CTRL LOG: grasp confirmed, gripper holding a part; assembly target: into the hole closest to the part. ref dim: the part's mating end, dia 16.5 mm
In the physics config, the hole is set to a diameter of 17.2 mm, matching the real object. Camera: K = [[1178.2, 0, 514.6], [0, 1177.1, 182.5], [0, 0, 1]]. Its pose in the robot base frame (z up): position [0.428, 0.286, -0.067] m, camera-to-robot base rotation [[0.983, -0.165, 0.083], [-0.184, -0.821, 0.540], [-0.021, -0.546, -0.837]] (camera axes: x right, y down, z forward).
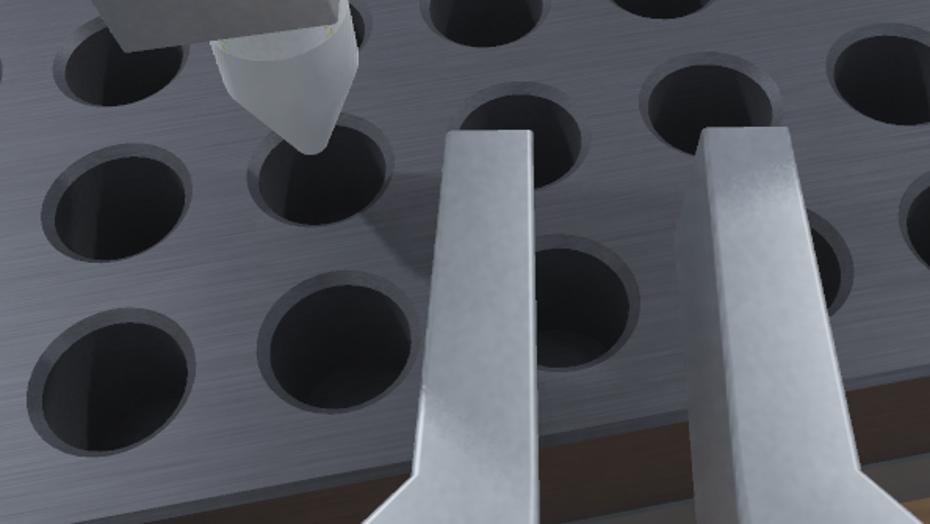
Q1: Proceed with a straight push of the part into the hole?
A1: Yes. It's lined up and straight, so push it straight in.
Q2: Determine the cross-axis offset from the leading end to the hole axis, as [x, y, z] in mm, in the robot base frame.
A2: [0.3, -0.1, 0.0]
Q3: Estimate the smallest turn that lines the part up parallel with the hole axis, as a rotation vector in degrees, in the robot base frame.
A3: [0, 0, 0]
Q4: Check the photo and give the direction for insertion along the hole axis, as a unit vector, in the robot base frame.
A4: [0.00, -0.08, -1.00]
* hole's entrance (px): [320, 167]
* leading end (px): [312, 142]
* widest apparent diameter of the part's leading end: 32 px
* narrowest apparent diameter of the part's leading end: 24 px
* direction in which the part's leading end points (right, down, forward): [0.04, 0.61, 0.79]
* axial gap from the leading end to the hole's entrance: 0.0052 m
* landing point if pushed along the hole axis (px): [318, 167]
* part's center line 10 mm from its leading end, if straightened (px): [298, 91]
